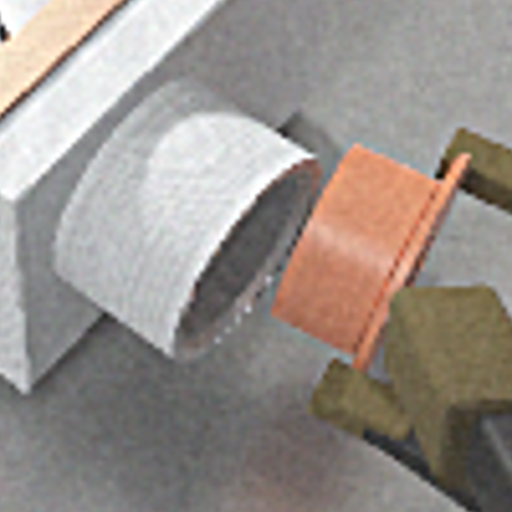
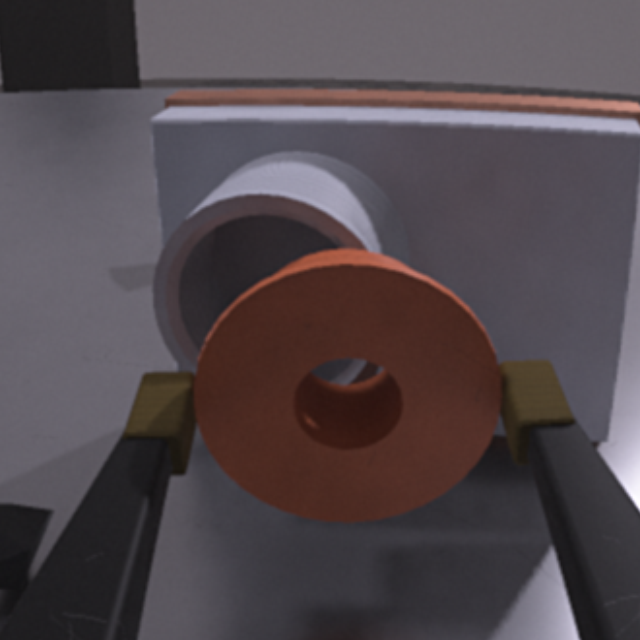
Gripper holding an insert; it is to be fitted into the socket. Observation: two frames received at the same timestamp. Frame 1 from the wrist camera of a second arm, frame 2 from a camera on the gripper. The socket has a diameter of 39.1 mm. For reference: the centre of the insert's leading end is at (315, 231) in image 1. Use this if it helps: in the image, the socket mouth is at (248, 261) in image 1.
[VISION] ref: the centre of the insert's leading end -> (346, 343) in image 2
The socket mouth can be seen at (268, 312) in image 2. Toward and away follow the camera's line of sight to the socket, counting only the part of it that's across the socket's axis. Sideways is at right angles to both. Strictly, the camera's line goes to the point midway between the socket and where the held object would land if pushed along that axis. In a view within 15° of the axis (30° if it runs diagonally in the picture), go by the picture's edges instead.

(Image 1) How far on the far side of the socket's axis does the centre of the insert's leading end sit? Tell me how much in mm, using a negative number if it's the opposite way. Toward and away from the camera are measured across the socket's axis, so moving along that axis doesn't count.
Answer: 10.7
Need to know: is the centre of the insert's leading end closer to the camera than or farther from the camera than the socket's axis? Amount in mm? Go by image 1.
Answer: Farther, 10.7 mm
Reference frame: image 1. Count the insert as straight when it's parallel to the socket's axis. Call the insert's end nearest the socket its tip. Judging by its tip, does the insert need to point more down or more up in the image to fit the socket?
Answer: up
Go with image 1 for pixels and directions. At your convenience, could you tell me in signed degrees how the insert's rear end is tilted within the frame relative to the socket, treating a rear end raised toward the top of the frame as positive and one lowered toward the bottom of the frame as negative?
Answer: +8°
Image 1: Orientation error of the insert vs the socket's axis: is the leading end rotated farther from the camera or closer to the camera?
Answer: Closer
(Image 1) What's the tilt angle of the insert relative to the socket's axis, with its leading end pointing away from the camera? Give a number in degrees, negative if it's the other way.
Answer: -8
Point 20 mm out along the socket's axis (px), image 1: (330, 318)
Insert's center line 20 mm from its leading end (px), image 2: (348, 401)
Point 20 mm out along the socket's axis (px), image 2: (240, 360)
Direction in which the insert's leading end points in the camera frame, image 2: [-0.05, -0.50, 0.87]
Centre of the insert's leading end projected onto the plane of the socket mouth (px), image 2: (350, 331)
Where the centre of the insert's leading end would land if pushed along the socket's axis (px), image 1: (295, 217)
